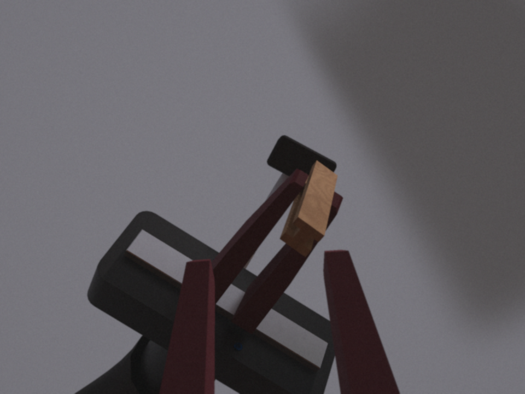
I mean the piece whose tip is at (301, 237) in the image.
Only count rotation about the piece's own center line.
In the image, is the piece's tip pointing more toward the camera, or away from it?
toward
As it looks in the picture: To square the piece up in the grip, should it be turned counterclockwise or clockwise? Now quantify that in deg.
4° counterclockwise
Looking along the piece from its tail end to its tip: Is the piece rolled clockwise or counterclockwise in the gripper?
counterclockwise
